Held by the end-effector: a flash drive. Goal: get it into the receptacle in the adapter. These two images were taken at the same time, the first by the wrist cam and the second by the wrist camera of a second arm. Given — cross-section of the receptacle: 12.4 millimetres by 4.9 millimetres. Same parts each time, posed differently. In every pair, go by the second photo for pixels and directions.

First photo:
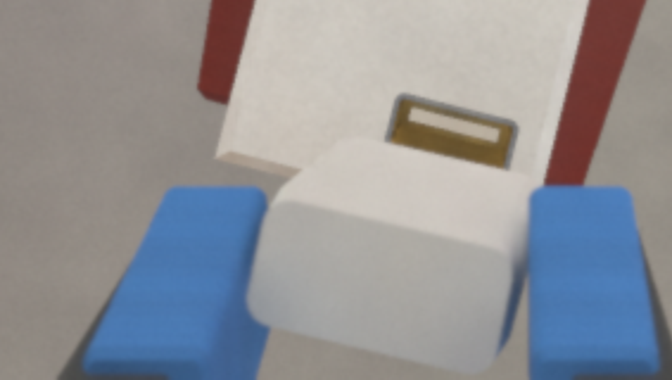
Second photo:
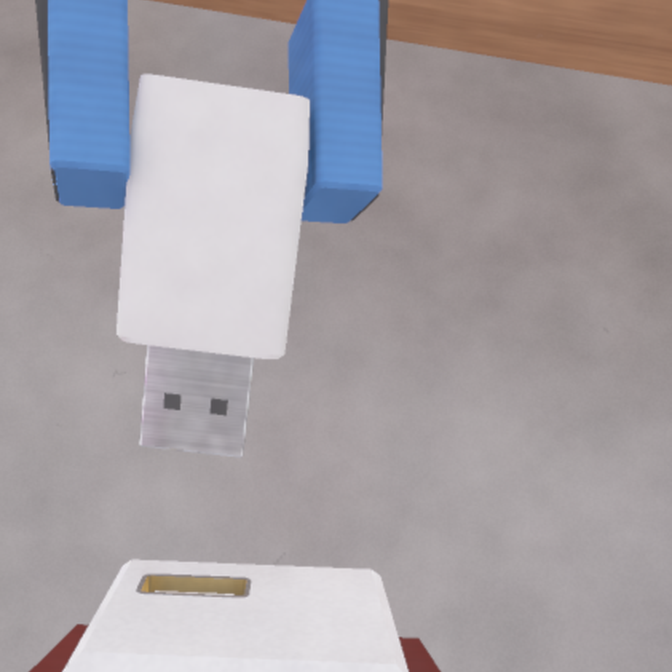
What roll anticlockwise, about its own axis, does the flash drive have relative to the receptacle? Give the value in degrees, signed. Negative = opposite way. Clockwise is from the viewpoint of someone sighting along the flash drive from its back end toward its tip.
2
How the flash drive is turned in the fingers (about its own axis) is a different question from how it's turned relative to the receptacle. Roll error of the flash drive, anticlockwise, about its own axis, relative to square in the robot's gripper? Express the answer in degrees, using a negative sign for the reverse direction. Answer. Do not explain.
-12
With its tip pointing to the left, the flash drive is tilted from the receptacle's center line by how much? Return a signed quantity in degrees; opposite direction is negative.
4
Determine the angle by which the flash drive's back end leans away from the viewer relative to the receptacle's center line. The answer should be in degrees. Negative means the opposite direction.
-1
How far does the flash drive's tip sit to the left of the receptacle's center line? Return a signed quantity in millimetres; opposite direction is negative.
0.5
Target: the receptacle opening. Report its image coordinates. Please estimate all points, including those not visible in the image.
[194, 585]
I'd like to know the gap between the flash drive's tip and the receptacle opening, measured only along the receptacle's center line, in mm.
16.9

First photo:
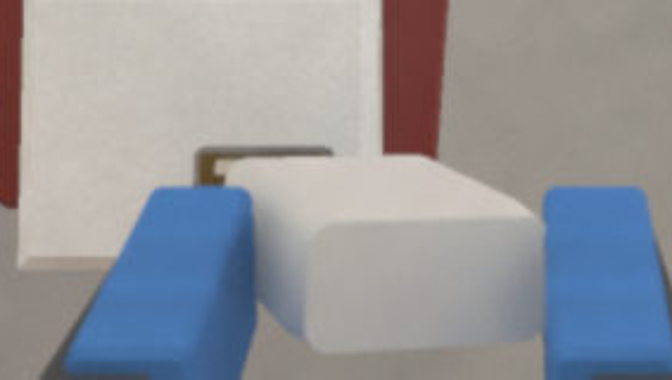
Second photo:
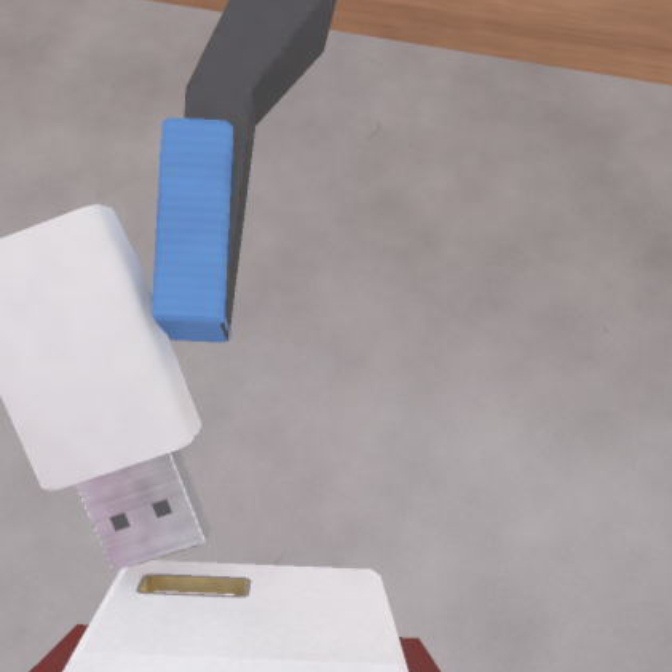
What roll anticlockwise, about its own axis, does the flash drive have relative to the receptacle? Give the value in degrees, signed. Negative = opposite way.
-3
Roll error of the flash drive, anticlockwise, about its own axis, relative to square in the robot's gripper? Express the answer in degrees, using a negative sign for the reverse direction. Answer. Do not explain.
-3
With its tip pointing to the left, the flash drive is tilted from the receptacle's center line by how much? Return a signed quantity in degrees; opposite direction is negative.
-22
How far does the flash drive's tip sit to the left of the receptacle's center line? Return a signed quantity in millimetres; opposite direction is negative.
3.9
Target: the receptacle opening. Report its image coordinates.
[194, 585]
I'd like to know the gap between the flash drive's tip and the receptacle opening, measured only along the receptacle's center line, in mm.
4.2

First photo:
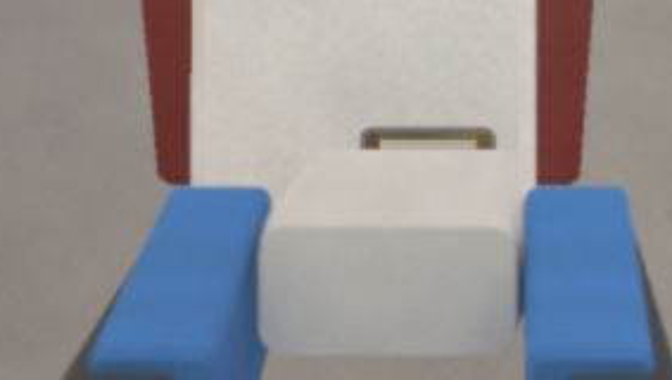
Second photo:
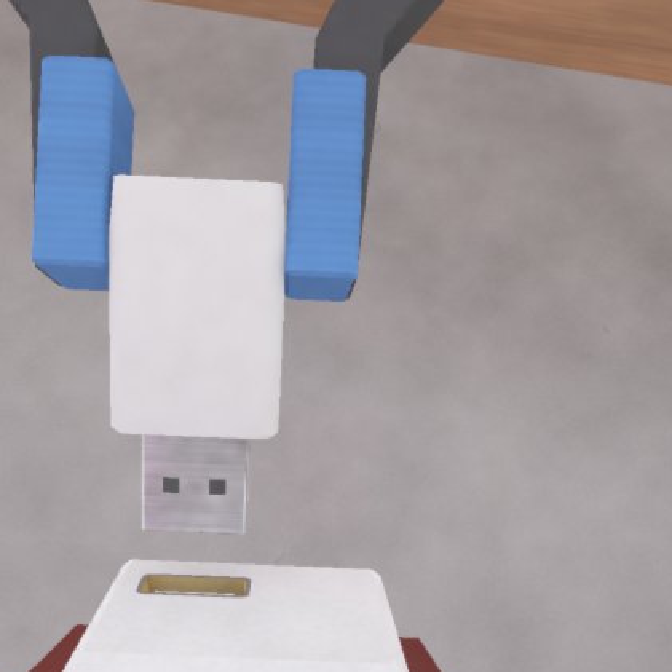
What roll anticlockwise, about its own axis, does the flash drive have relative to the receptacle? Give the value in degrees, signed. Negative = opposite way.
0
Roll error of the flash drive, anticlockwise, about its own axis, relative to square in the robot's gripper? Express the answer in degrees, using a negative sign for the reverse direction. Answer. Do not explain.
0
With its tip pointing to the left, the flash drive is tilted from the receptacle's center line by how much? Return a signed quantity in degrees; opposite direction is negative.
0
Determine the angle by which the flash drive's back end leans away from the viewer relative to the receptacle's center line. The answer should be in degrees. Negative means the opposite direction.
0
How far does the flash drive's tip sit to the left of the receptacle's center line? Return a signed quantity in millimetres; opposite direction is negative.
0.0
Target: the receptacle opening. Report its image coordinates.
[194, 585]
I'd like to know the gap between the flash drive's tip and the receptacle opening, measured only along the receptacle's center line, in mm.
7.6

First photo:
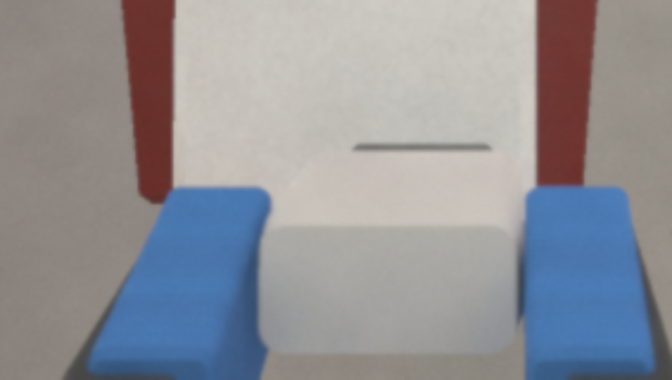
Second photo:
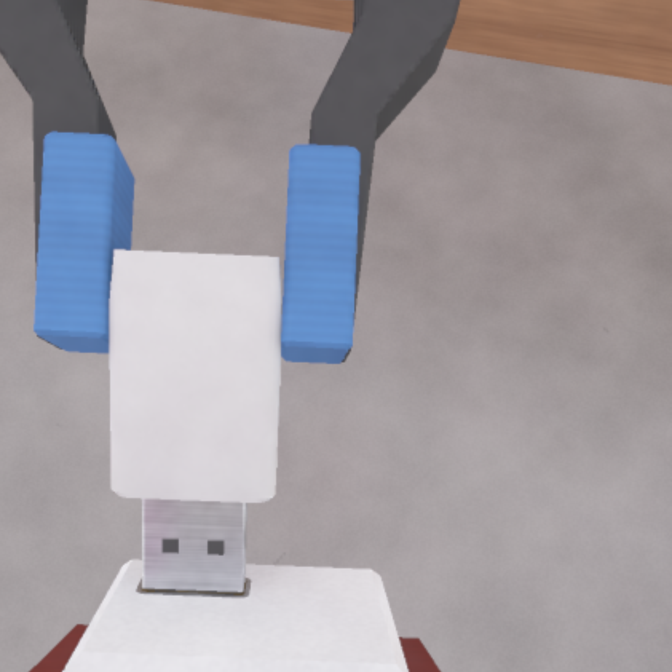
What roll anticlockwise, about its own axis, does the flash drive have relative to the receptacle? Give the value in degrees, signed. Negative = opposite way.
0
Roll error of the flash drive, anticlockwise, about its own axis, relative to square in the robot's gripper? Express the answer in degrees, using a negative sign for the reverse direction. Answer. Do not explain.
0
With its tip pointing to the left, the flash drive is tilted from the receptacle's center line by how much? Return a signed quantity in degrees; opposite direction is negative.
0
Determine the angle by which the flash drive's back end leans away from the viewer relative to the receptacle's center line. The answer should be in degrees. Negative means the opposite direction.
0
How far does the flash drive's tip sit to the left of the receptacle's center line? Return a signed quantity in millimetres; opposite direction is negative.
0.0
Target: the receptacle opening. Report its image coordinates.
[194, 585]
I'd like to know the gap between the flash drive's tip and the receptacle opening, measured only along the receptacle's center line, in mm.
0.2
